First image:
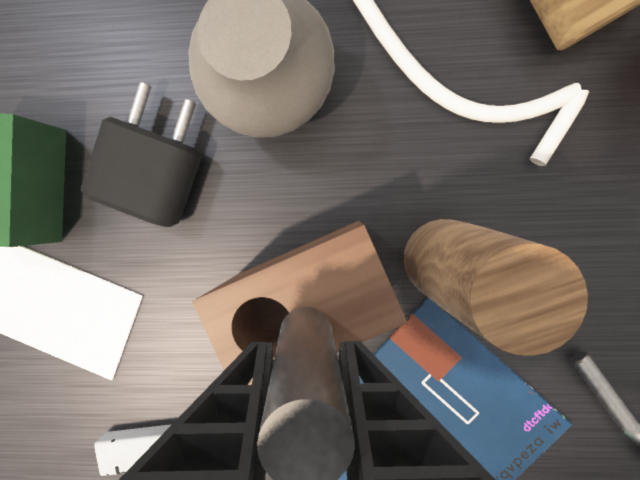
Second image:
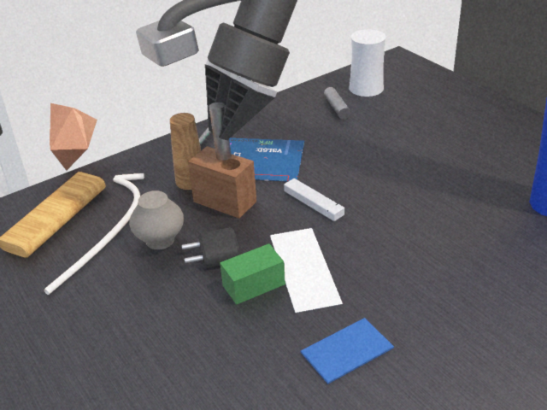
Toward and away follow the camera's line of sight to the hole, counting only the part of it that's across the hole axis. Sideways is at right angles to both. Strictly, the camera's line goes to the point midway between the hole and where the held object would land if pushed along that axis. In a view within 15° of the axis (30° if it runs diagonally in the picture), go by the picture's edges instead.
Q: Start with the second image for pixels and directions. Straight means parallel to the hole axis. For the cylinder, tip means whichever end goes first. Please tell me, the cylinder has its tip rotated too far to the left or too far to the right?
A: Too far to the right.
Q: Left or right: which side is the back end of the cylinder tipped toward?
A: Left
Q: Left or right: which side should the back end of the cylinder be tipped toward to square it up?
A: Right
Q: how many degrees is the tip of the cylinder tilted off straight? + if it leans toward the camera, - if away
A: +5.6°
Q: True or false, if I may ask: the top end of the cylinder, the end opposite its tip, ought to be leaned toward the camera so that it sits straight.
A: True
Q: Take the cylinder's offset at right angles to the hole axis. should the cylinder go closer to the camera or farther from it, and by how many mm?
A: closer to the camera, 12 mm
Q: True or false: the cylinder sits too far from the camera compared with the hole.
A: True
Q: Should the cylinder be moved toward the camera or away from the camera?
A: toward the camera
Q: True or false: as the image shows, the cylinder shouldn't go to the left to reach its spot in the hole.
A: True
